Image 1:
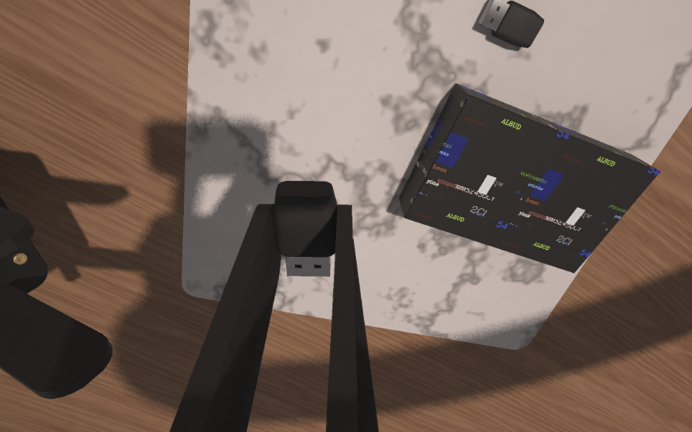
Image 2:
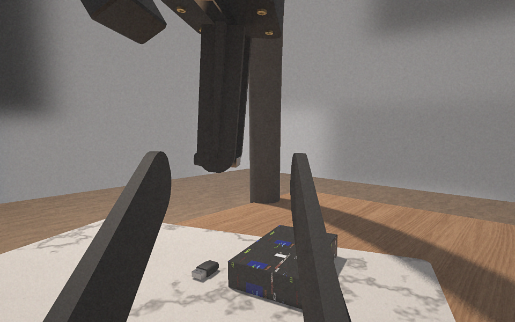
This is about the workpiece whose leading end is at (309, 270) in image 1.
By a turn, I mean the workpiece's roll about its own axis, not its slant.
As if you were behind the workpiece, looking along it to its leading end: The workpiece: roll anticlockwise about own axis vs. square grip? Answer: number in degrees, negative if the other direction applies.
0.0

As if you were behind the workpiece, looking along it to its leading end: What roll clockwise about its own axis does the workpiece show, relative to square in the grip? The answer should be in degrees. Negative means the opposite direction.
0.0

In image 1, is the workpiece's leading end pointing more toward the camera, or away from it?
away
